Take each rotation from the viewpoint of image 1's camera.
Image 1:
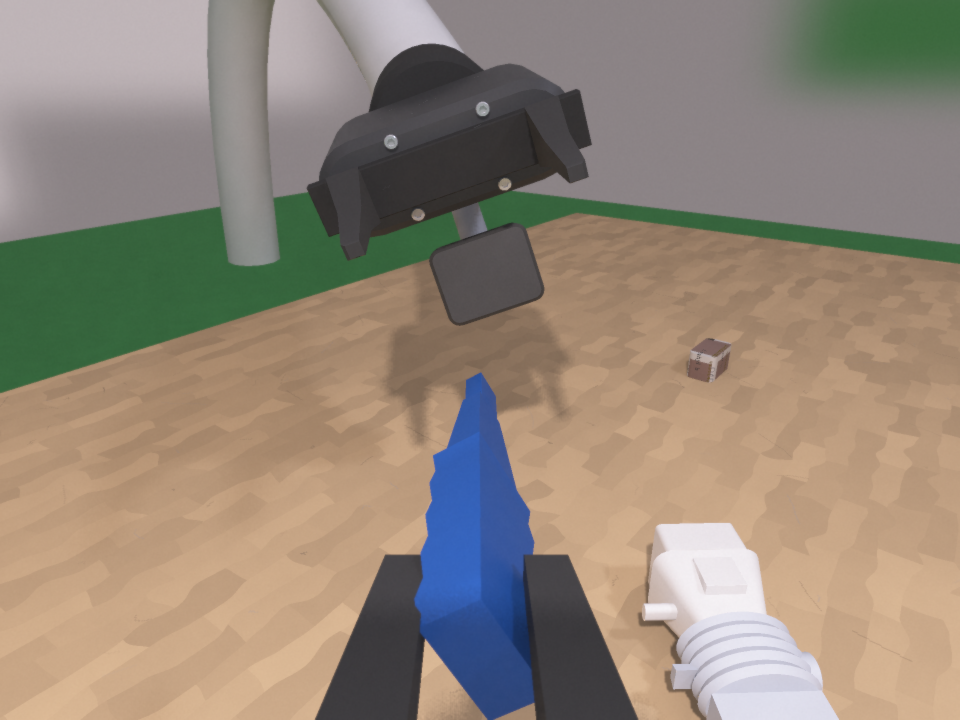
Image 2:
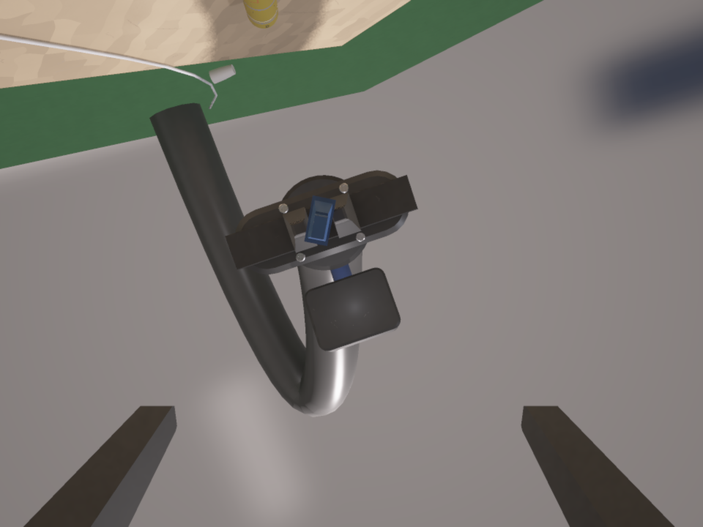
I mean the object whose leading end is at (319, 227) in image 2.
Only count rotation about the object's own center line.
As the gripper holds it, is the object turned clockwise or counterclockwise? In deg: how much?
Counterclockwise, 30 degrees
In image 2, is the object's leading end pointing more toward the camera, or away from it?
Toward
